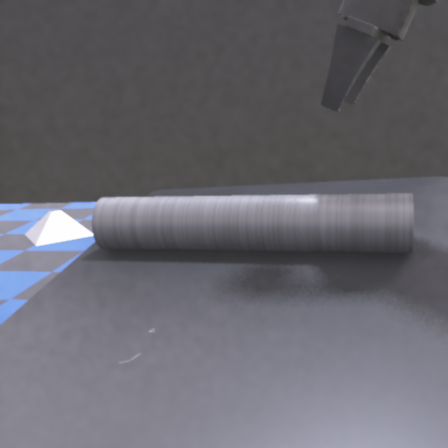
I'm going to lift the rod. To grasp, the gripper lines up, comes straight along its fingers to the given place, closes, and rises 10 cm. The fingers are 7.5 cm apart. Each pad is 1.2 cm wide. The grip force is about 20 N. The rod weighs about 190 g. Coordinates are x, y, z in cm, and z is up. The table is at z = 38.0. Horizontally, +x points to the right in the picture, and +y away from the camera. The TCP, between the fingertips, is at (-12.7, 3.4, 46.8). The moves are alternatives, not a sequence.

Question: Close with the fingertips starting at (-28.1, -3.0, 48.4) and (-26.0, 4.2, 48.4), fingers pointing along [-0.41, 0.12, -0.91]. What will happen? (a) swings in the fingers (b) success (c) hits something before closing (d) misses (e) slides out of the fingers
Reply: d

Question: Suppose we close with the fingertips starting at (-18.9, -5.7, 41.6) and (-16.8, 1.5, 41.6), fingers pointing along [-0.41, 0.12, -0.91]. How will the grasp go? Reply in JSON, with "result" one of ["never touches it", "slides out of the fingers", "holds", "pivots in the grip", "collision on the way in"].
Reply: {"result": "slides out of the fingers"}

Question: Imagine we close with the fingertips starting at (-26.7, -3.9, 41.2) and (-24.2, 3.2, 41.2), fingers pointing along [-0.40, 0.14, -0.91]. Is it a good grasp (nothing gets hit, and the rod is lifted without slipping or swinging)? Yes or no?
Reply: No

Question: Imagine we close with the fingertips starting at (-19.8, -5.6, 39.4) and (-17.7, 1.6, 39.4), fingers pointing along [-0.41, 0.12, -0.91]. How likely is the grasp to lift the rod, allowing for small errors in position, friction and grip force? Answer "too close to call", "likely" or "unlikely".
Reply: likely

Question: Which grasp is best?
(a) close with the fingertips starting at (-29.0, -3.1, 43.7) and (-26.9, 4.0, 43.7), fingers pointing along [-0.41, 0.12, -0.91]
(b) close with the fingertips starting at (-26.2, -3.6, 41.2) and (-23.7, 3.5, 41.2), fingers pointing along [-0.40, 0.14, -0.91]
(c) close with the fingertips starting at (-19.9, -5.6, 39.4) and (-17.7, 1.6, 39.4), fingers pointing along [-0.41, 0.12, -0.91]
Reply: (c)

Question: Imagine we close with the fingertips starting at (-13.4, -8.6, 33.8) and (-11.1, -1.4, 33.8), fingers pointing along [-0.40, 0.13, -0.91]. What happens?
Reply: A finger hits the table on the way in.

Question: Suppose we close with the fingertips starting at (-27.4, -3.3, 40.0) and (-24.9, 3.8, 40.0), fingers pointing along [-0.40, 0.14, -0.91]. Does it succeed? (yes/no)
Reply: yes

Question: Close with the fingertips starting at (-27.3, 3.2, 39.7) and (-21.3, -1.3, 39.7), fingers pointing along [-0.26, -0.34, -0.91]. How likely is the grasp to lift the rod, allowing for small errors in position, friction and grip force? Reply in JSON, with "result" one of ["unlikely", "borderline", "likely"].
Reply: {"result": "unlikely"}

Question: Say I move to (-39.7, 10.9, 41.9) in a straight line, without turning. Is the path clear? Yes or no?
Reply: Yes

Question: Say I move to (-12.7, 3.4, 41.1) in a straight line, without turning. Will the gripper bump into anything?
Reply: No.

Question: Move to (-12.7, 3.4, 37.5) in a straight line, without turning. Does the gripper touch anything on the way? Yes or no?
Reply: Yes
